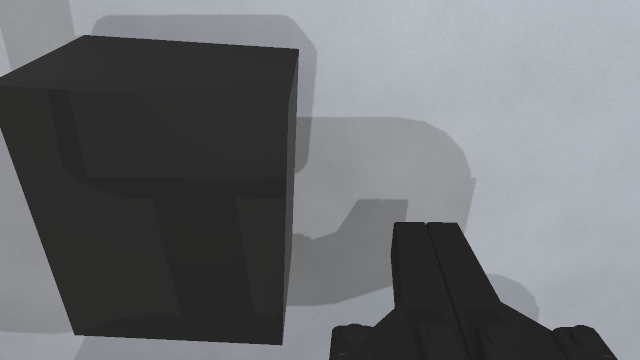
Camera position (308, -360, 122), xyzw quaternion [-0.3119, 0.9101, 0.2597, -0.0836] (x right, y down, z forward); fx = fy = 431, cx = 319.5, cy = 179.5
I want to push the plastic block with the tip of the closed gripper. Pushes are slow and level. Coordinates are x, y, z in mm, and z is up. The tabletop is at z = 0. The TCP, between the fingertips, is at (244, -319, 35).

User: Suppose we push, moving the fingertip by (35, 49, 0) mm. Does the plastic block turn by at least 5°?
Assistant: Yes

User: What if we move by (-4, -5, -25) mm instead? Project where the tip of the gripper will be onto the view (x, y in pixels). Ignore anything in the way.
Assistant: (427, 184)

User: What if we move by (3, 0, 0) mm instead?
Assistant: (415, 234)
